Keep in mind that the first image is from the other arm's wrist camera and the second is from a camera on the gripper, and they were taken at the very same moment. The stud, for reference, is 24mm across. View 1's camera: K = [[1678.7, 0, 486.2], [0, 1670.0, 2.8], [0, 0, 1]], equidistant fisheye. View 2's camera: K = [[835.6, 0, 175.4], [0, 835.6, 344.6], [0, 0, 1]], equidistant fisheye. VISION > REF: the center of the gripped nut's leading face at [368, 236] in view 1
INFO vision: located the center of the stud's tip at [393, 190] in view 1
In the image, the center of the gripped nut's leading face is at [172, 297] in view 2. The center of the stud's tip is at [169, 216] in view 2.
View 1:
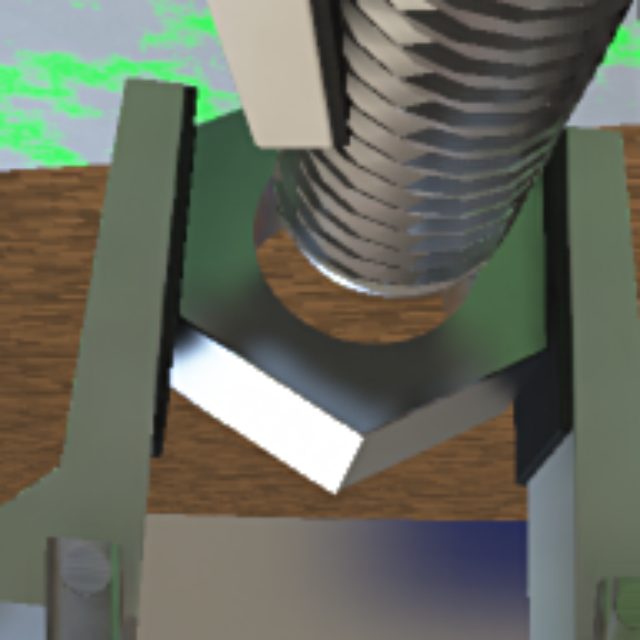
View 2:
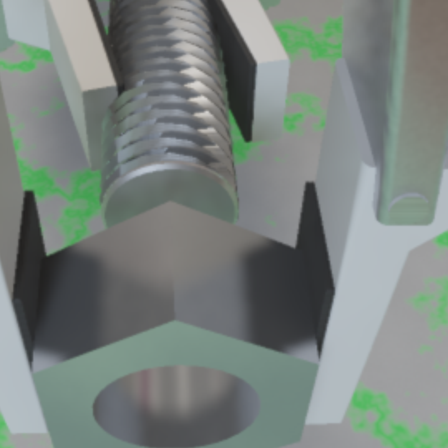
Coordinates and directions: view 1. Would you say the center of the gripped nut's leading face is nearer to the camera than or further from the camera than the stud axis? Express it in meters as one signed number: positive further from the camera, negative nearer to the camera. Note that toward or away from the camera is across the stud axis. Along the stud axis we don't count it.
0.002

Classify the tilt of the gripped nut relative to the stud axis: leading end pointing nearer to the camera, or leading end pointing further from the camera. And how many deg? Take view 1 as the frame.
nearer, 0.1 degrees
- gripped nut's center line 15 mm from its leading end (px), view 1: [348, 291]
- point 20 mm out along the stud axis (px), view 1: [362, 272]
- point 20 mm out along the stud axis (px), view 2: [173, 312]
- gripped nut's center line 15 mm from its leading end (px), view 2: [175, 379]
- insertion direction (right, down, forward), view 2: [-0.03, -0.83, 0.56]
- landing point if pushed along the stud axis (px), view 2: [169, 225]
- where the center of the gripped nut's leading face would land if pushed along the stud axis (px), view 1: [393, 169]
